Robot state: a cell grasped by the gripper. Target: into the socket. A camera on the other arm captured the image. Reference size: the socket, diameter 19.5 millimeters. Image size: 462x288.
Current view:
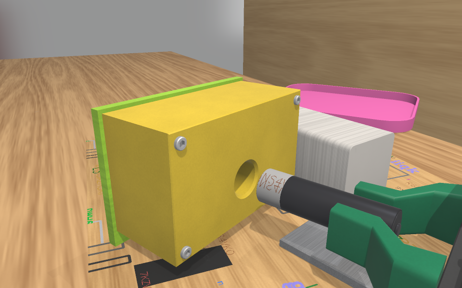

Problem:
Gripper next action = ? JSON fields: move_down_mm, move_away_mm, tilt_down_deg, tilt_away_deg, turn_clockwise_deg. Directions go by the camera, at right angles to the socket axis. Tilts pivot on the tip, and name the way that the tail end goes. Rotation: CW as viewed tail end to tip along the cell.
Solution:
{"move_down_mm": 0.4, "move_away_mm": 0.2, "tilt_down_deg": 0, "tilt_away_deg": 0, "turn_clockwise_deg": 0}
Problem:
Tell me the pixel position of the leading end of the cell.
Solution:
(265, 185)
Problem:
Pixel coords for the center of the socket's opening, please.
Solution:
(246, 179)
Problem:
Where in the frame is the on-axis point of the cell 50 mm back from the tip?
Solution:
(360, 217)
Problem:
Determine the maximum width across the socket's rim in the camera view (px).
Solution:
36 px
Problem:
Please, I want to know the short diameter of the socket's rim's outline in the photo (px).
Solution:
19 px
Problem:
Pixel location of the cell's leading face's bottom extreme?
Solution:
(260, 201)
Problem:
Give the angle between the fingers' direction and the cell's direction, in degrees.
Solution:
0°
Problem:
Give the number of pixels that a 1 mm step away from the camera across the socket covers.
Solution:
1.0
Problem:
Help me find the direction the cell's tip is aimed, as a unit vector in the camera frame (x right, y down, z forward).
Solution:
[-0.78, -0.22, 0.59]
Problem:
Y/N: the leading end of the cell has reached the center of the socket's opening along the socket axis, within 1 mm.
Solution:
No
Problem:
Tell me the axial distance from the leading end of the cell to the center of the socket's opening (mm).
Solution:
12 mm
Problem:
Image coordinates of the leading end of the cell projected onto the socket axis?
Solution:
(265, 185)
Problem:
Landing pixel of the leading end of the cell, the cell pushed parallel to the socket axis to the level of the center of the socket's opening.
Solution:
(246, 178)
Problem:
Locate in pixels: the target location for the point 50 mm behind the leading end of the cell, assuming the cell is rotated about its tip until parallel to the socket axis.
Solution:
(360, 217)
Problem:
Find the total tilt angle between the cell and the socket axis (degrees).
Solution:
0°
